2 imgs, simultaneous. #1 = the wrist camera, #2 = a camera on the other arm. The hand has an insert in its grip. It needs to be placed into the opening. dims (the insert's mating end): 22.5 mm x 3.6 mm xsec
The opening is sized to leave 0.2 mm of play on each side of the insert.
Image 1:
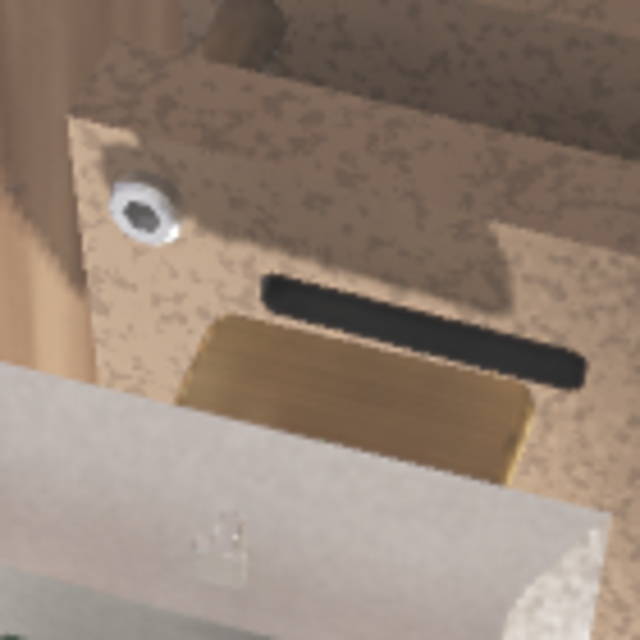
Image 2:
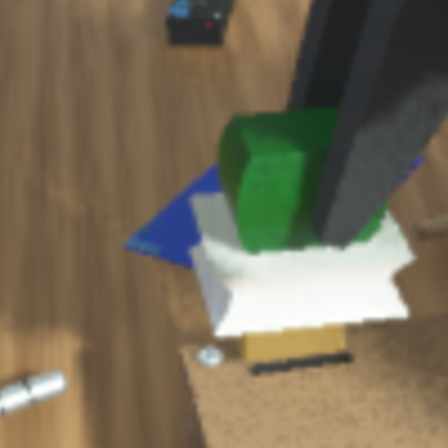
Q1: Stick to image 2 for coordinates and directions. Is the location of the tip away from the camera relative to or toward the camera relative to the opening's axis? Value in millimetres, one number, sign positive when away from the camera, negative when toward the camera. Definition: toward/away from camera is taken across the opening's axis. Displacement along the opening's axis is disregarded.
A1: -0.6
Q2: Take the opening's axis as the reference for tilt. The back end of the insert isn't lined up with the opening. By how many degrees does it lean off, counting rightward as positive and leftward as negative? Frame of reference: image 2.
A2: +2°
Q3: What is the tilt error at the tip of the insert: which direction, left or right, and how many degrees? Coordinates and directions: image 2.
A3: Left, 2°
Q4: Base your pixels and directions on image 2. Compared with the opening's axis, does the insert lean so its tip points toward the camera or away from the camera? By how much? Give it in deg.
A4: away, 1 degree
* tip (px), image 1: (373, 364)
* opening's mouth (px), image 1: (420, 332)
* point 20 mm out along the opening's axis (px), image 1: (317, 555)
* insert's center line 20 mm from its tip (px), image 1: (274, 599)
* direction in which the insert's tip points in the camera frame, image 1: [0.34, -0.83, 0.45]
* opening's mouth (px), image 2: (301, 363)
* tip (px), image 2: (292, 351)
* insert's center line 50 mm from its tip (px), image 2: (302, 151)
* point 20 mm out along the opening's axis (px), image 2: (302, 288)
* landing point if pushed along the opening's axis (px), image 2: (292, 365)
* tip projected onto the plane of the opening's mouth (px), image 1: (391, 325)
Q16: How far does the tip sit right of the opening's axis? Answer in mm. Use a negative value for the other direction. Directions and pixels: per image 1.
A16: -1.9
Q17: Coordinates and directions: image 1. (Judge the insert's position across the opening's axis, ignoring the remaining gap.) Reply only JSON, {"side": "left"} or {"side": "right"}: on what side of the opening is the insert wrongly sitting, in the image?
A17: {"side": "left"}
